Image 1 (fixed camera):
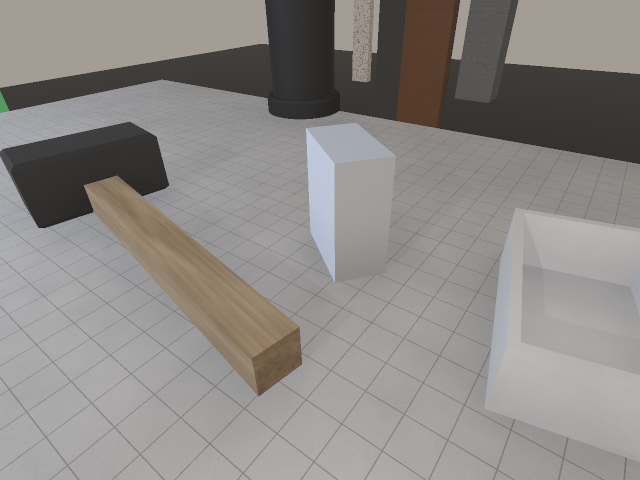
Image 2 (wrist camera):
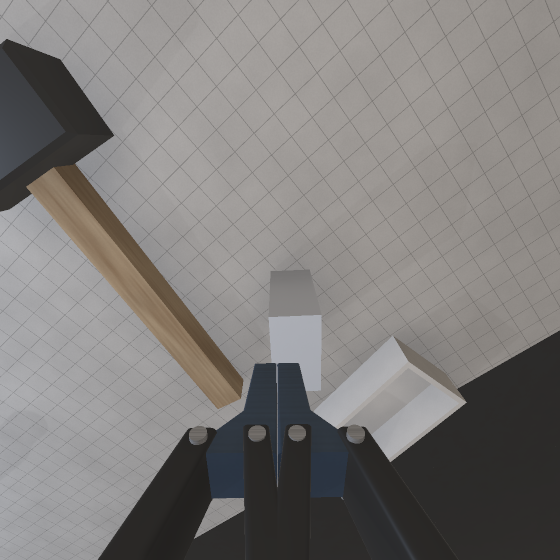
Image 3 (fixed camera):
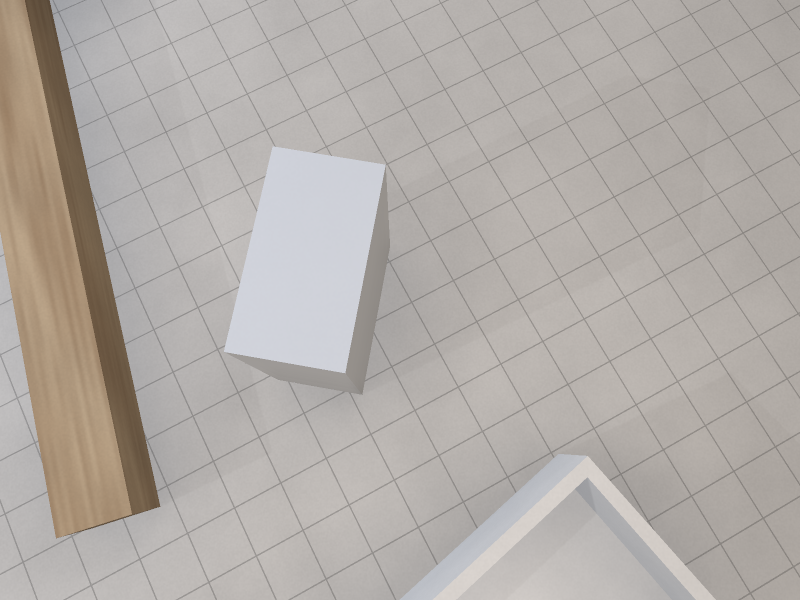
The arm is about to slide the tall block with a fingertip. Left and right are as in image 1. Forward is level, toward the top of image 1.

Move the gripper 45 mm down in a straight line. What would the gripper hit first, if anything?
Nothing
